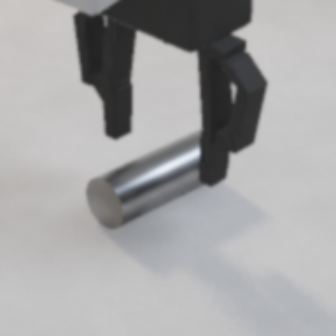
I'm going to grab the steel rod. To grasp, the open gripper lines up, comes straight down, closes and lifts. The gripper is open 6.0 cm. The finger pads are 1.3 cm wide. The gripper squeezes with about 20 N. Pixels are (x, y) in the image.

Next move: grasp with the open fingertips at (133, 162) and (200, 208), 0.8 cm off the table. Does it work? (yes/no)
yes
